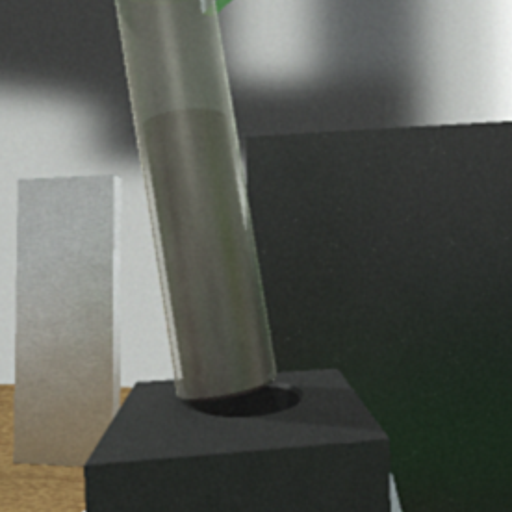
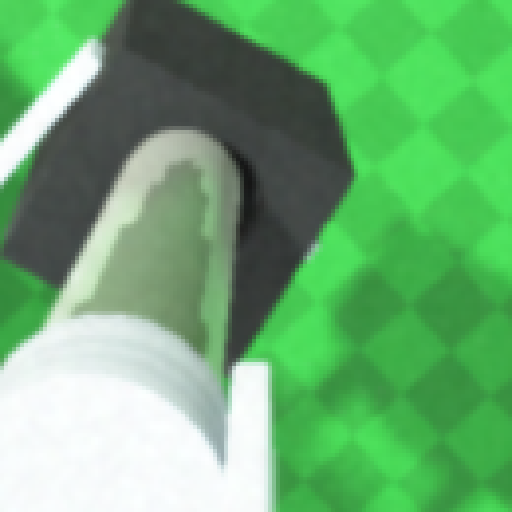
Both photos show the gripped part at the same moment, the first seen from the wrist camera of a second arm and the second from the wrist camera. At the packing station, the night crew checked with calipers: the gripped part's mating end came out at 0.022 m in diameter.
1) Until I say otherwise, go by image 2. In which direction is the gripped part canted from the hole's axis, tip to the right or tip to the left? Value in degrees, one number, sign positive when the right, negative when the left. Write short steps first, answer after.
Tip at (181, 187)
50 mm back along its center line: (153, 284)
If it were straight, that would be at (174, 339)
The difference has a component of 22.7 px to the left
At about 7.08 px/mm, that's 22.7 / 7.08 = 3.2 mm
Its tail end leans asin(3.2 / 50) = 4° that way, so its tip points to the right
=> 4
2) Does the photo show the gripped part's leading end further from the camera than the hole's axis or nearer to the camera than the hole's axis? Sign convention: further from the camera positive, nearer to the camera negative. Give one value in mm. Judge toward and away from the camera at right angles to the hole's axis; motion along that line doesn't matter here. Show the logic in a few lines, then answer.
Image 2: tip at (181, 187), hole at (198, 199)
Image 1: tip at (228, 388), hole at (248, 397)
Let g be the gap along the axis, d the offset away from image 2's camera, and s the offset to the right in image 2
s ≈ -3.2 mm
In image 2 it looks -2.1 mm out along the axis: 0.42 g + 0.91 d + 0.02 s = -2.1
In image 1 it looks 2.1 mm out along the axis: 0.95 g - 0.26 d + 0.15 s = 2.1
Solving: g = 1.9 mm, d = -3.1 mm
=> -3.1
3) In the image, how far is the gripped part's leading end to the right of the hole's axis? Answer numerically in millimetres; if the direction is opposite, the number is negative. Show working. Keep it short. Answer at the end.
Tip at (181, 187), hole at (198, 199)
Gap along the axis ≈ 1.8 mm
Pushed straight in, it lands at (181, 183)
Its miss has a component of 17.1 px to the left
Scale that way ≈ 5.36 px/mm
Offset = 17.1 / 5.36 = 3.2 mm
=> -3.2
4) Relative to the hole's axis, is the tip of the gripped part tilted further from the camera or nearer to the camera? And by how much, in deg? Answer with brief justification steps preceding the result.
Tip at (181, 187)
50 mm back along its center line: (153, 284)
If it were straight, that would be at (174, 339)
The difference has a component of 51.7 px nearer to the camera
At about 6.63 px/mm, that's 51.7 / 6.63 = 7.8 mm
Its tail end leans asin(7.8 / 50) = 9° that way, so its tip points further from the camera
=> Further, 9°
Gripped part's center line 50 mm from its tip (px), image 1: (192, 167)
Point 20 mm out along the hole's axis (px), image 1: (245, 306)
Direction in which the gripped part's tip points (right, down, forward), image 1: [0.17, 0.98, -0.05]
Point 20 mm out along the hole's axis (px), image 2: (197, 251)
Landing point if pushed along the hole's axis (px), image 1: (228, 397)
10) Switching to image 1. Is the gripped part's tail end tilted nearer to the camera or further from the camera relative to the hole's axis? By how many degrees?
Further, 6°
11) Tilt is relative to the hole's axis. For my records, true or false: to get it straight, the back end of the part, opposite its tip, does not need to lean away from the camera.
True
